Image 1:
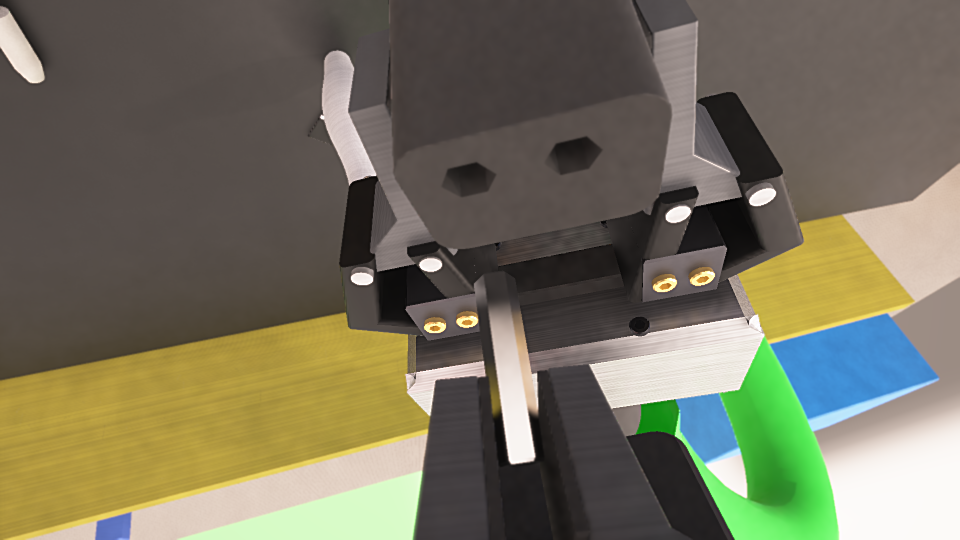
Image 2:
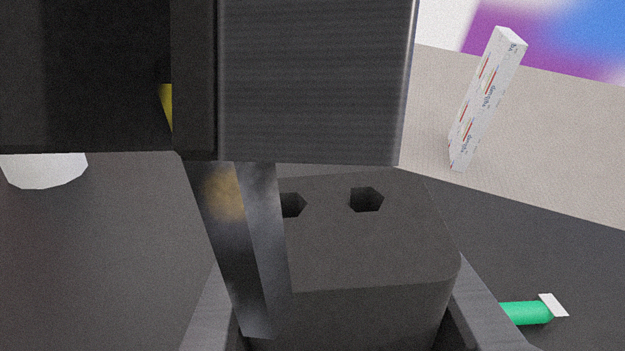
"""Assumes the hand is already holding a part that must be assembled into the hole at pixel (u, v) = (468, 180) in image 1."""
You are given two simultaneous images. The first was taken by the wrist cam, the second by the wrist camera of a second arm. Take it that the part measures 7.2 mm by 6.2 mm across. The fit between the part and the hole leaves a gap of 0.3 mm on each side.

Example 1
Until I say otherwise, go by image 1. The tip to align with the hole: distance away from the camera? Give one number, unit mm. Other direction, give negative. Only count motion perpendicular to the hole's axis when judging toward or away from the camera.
-23.0

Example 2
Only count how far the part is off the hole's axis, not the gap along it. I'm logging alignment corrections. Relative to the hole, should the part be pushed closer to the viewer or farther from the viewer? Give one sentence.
It should be pushed closer to the viewer.

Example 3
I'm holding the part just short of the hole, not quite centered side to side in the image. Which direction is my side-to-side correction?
Leftward.

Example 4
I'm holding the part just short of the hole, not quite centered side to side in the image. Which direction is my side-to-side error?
Rightward.

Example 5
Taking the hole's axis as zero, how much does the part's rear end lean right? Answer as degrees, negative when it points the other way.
1

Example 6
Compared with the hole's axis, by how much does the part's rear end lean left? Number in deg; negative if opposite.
-1

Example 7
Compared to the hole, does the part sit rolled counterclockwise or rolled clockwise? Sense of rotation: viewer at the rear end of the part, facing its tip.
clockwise

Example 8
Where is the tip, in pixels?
[494, 278]

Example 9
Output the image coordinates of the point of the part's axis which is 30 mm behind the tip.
[521, 462]

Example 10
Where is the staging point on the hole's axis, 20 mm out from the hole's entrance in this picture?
[484, 317]

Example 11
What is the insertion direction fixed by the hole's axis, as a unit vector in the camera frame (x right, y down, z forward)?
[-0.10, -0.88, 0.46]

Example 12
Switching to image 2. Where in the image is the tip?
[265, 313]

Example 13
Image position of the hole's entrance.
[286, 204]

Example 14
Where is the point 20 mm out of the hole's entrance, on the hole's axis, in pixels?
[272, 104]

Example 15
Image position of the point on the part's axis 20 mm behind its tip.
[235, 185]

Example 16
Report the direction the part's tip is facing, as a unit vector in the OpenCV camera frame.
[0.04, 0.79, 0.61]

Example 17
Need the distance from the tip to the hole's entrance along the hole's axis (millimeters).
3.9 mm

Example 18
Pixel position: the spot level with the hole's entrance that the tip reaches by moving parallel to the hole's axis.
[270, 329]

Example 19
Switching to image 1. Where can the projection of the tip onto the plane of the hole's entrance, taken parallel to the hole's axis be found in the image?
[491, 259]
